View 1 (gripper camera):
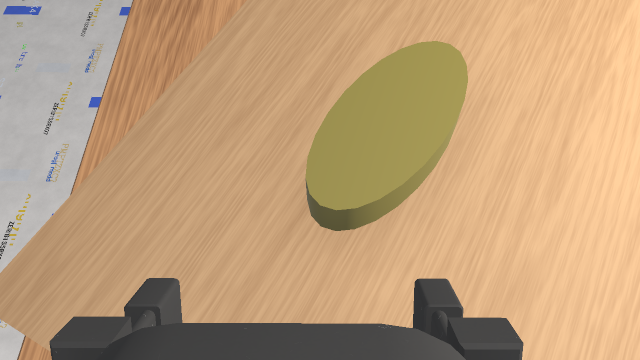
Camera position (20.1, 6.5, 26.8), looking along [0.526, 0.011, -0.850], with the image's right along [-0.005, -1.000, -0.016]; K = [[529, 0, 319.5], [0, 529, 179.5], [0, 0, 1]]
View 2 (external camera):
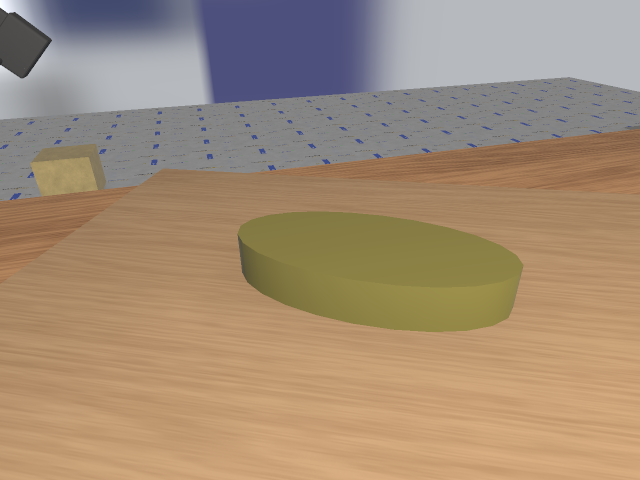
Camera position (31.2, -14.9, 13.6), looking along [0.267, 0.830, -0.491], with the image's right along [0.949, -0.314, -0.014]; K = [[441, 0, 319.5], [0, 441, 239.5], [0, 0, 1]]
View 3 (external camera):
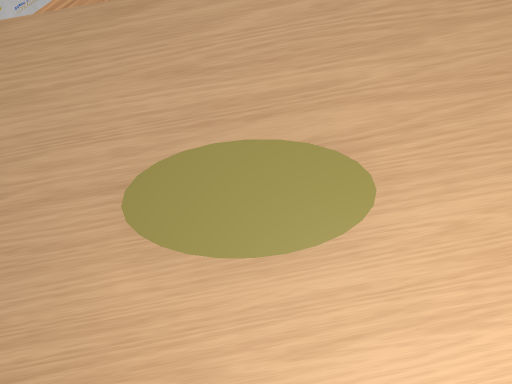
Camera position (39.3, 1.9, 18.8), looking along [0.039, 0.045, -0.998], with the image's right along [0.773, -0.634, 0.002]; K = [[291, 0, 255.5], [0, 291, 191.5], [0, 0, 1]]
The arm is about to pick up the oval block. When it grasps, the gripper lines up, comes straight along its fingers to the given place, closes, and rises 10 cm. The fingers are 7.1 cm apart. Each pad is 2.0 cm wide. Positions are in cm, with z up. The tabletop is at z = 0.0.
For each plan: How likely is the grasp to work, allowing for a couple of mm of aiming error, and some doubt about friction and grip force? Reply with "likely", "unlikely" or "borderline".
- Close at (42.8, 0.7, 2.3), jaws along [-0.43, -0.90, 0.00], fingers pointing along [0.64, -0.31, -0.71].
likely
